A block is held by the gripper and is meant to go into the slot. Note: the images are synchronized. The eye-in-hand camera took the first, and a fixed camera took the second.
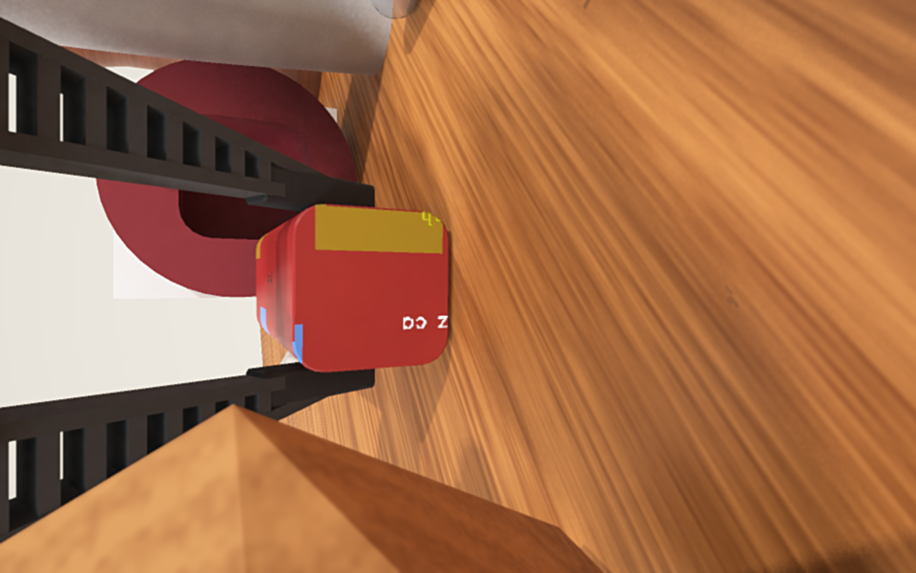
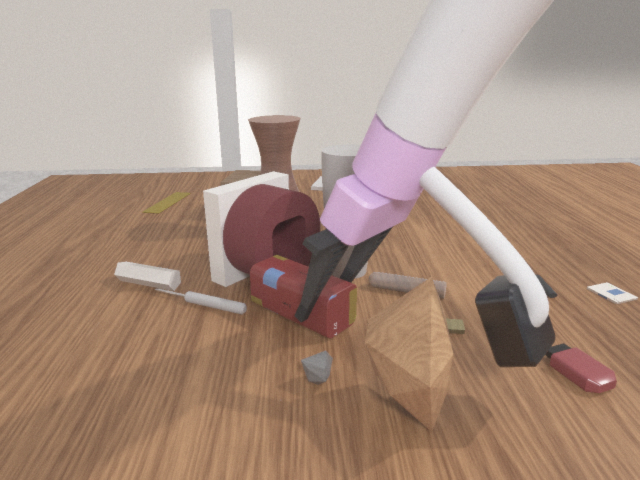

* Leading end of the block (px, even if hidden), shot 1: (308, 282)
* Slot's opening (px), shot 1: (247, 179)
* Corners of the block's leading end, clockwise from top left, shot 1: (257, 232), (355, 236), (355, 328), (257, 332)
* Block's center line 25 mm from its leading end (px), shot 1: (321, 283)
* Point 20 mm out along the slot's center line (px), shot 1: (250, 168)
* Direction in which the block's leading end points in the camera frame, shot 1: [-0.44, -0.02, 0.90]
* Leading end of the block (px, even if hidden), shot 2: (265, 278)
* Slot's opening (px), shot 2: (289, 241)
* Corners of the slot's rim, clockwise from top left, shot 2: (271, 225), (305, 212), (306, 256), (273, 272)
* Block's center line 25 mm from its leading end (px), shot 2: (286, 287)
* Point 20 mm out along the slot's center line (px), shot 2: (306, 247)
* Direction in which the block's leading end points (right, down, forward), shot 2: [-0.74, -0.24, 0.62]
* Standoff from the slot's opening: 6 mm
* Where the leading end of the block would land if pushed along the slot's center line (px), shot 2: (260, 276)
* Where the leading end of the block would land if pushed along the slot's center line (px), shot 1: (305, 282)

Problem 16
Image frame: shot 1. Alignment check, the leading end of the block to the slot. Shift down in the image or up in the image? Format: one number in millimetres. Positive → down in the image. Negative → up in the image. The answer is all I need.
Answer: -39

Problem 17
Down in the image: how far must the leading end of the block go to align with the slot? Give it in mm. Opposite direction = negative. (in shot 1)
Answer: -39

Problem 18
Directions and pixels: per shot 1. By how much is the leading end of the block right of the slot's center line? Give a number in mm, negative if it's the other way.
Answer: 21

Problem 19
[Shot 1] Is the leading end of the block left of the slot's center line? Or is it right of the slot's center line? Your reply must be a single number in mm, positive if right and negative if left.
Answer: 21

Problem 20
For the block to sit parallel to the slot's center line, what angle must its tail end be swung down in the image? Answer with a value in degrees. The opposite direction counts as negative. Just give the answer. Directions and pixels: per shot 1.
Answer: -1

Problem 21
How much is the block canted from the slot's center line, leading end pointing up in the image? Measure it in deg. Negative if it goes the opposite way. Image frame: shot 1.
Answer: 1

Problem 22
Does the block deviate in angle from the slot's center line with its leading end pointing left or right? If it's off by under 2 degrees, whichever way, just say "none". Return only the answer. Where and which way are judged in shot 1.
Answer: none

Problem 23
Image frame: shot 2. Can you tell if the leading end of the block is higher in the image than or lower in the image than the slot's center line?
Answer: Lower

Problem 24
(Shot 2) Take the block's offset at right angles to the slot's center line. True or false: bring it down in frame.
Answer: False
